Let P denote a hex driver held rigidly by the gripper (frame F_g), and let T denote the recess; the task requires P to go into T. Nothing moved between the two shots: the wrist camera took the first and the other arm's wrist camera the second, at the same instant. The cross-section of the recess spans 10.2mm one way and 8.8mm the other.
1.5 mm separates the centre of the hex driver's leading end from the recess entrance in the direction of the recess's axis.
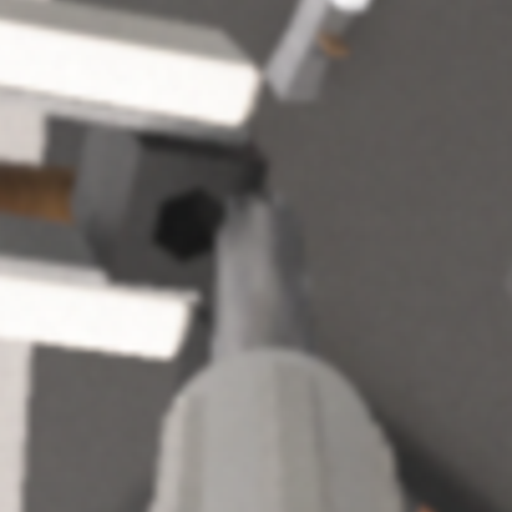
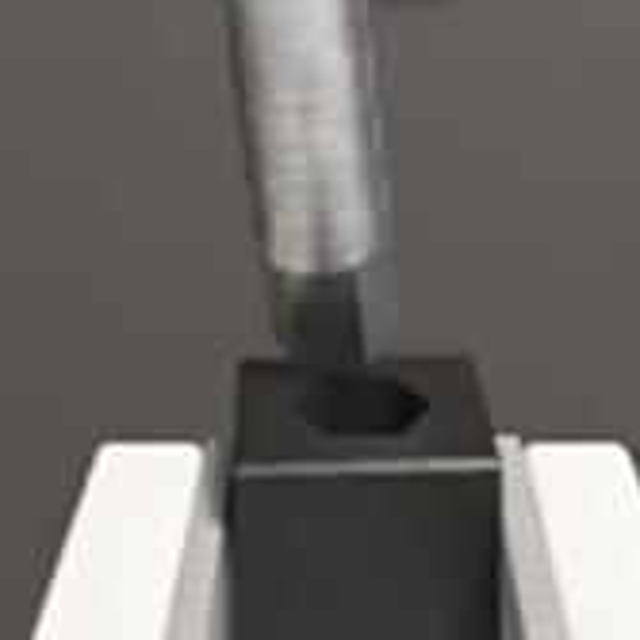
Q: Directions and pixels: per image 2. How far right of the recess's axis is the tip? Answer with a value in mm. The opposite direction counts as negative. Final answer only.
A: -1.9
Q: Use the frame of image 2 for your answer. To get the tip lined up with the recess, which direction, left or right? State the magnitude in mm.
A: right, 1.9 mm
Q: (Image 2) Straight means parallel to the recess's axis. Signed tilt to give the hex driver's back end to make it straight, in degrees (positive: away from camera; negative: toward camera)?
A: +18°
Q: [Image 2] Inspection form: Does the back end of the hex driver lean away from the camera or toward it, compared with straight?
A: The back end leans 18° toward the camera.
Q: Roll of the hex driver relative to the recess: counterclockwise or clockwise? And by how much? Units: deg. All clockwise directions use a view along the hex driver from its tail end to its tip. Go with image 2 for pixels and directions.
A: clockwise, 5°
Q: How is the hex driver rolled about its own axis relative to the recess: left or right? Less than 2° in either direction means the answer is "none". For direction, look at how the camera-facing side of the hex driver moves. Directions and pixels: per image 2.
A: left
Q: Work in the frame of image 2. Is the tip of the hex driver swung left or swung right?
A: It's swung right.
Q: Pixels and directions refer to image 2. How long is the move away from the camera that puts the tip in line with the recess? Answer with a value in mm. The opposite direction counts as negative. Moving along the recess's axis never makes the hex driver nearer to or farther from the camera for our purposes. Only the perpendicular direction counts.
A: -8.1
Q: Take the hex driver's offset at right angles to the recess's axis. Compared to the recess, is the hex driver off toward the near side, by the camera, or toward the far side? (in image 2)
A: Toward the far side, 8.1 mm.
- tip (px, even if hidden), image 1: x=260, y=226
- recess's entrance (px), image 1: x=190, y=225
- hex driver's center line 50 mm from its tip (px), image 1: x=265, y=344
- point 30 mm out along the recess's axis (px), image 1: x=261, y=336
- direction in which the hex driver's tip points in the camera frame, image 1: [0.02, -0.02, 1.00]
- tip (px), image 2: x=336, y=334
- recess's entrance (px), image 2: x=362, y=405
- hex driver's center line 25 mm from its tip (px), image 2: x=299, y=54
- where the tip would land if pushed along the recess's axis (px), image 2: x=336, y=354
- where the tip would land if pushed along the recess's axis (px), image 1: x=256, y=221
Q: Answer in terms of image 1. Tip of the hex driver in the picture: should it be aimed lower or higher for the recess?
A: higher
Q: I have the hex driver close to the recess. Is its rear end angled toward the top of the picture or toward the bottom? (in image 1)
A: Top
